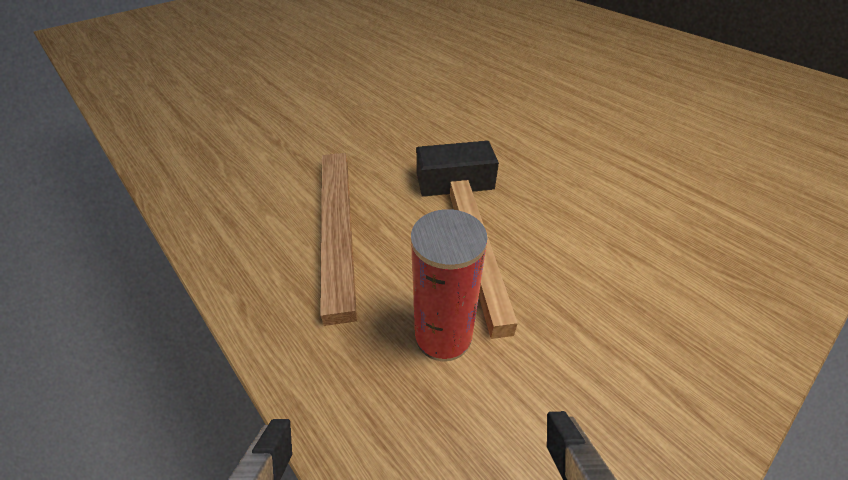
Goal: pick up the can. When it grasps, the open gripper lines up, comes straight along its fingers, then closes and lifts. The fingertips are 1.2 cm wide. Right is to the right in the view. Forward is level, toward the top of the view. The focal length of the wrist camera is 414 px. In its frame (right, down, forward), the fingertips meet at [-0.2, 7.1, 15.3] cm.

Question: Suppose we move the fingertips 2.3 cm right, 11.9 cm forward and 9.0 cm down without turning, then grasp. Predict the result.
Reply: It slips out as the fingers close.

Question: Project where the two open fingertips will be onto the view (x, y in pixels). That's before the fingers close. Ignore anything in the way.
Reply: [388, 305] and [518, 302]

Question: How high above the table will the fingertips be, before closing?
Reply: 9.1 cm
